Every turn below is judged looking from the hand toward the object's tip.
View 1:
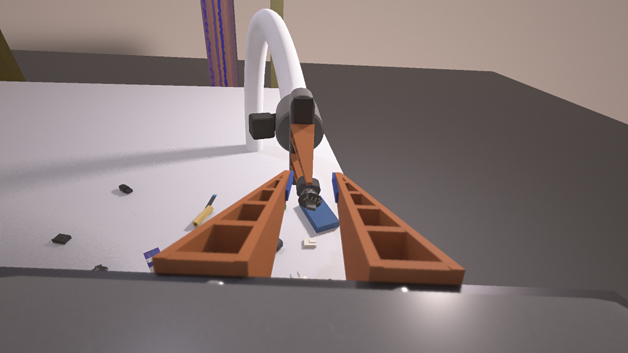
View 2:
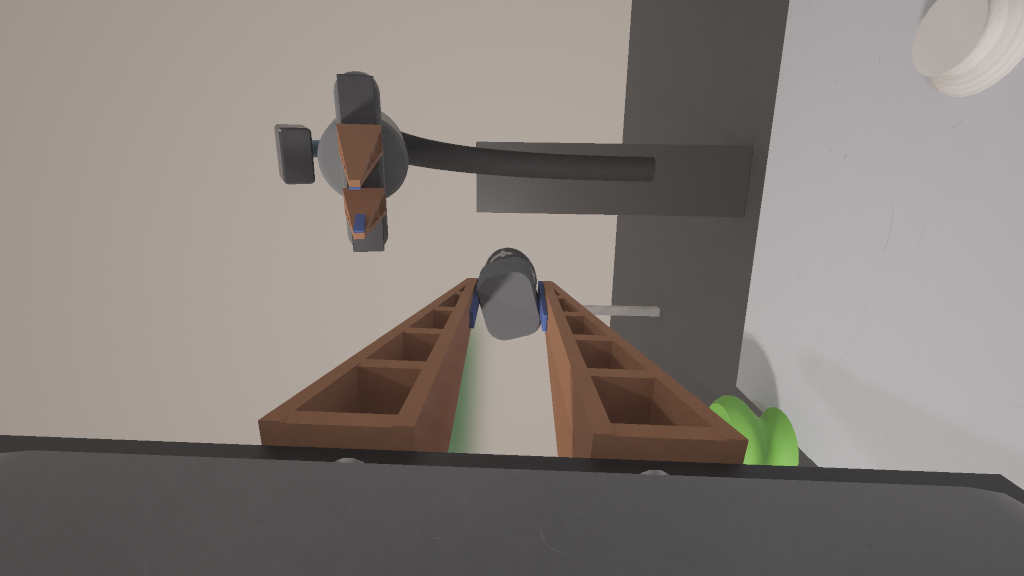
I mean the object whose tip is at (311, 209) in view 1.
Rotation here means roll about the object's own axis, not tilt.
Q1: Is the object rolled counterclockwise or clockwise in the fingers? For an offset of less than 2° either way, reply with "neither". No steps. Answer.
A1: Counterclockwise
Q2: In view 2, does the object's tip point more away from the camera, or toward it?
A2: Away
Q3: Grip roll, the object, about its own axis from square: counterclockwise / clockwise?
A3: Counterclockwise
